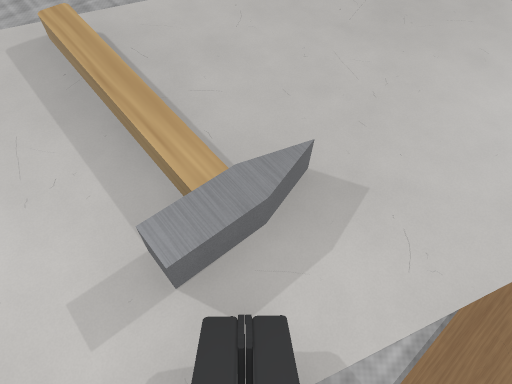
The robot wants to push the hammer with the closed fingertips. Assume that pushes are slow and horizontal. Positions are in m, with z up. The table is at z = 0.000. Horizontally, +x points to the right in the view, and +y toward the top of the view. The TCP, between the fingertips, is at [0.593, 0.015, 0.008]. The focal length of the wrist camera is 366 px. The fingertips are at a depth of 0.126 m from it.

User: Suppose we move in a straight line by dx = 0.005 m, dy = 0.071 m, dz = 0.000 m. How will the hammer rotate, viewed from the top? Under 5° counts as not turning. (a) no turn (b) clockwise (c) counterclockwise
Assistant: c

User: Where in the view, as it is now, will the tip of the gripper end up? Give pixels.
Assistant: [258, 170]

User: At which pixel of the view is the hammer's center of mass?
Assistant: [210, 193]
